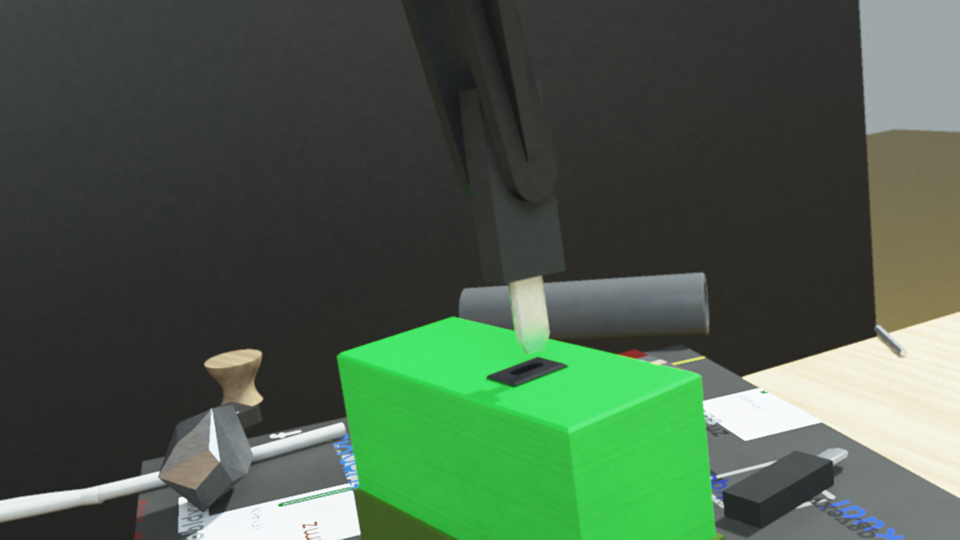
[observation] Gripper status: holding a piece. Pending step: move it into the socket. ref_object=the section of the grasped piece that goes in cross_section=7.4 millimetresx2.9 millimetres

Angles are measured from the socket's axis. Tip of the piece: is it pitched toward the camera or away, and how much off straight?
Toward, 5°

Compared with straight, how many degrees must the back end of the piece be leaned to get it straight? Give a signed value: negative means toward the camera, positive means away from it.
-5°

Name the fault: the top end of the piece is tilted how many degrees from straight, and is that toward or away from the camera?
5 degrees away from the camera

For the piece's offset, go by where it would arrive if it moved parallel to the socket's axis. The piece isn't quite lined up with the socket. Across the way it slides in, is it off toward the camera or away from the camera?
toward

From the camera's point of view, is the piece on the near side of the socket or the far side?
The near side.

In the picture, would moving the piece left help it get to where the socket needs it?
Yes
